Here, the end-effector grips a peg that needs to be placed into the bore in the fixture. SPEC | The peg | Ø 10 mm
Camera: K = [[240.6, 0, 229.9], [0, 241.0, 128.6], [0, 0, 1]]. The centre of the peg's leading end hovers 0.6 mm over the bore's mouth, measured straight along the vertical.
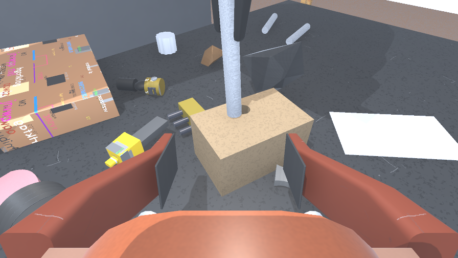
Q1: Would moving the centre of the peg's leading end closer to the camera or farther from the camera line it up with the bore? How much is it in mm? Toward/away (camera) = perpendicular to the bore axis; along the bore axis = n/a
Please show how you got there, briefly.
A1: Lower end at (234, 113), bore at (242, 109)
Gap along the axis ≈ 0.6 mm
Pushed straight in, it lands at (234, 114)
Its miss has a component of 5.1 px closer to the camera
Scale that way ≈ 0.89 px/mm
Offset = 5.1 / 0.89 = 5.7 mm
Answer: 5.7 mm farther
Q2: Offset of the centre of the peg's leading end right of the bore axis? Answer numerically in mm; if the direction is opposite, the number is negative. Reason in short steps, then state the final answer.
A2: Lower end at (234, 113), bore at (242, 109)
Gap along the axis ≈ 0.6 mm
Pushed straight in, it lands at (234, 114)
Its miss has a component of 8.2 px left
Scale that way ≈ 1.43 px/mm
Offset = 8.2 / 1.43 = 5.7 mm
Answer: -5.7
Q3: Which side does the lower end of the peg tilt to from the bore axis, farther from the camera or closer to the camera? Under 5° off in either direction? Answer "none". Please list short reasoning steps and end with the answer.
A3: Lower end at (234, 113)
50 mm back along its center line: (230, 39)
If it were straight, that would be at (235, 41)
The difference has a component of 2.1 px farther from the camera
At about 0.73 px/mm, that's 2.1 / 0.73 = 2.9 mm
Its top leans asin(2.9 / 50) = 3° that way, so its lower end points closer to the camera
Answer: none
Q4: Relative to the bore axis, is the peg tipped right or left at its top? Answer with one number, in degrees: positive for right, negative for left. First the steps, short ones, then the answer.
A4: Lower end at (234, 113)
50 mm back along its center line: (230, 39)
If it were straight, that would be at (235, 41)
The difference has a component of 5.6 px left
At about 1.81 px/mm, that's 5.6 / 1.81 = 3.1 mm
Its top leans asin(3.1 / 50) = 4° that way, so its lower end points right
Answer: -4
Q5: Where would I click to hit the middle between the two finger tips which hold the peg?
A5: (229, 35)
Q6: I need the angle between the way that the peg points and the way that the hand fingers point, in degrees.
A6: 7
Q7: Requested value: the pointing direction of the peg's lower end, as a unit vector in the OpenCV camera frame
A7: [0.05, 0.78, 0.62]
